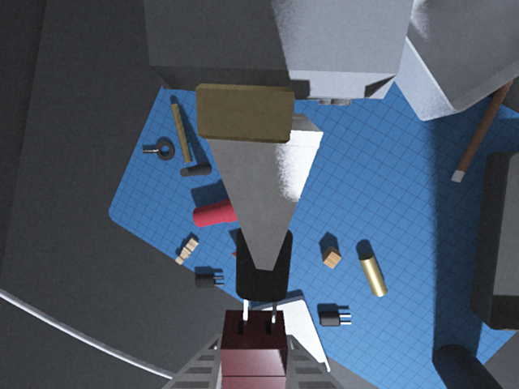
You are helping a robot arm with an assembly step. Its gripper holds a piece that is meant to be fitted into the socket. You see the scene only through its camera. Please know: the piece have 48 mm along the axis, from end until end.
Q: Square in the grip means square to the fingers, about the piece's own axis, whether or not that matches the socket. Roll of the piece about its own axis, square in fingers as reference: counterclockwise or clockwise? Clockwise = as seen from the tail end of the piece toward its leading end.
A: counterclockwise
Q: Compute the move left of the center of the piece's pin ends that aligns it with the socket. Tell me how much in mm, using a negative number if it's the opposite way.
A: 2.3
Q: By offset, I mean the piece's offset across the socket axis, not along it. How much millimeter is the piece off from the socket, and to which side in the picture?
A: 2.3 mm to the right
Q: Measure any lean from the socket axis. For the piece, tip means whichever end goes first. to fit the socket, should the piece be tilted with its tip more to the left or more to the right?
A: right
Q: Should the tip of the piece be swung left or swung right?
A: It should be swung right.
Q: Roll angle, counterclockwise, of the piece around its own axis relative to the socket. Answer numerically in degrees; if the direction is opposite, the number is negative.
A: -3
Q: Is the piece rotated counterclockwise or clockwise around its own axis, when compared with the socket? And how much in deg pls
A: clockwise, 3°
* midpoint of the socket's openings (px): [254, 327]
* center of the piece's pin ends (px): [259, 321]
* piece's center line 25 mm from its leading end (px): [262, 276]
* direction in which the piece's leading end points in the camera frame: [-0.05, 0.94, 0.35]
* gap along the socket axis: 3.6 mm
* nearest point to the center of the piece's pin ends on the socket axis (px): [254, 321]
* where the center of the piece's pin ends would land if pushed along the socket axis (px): [259, 326]
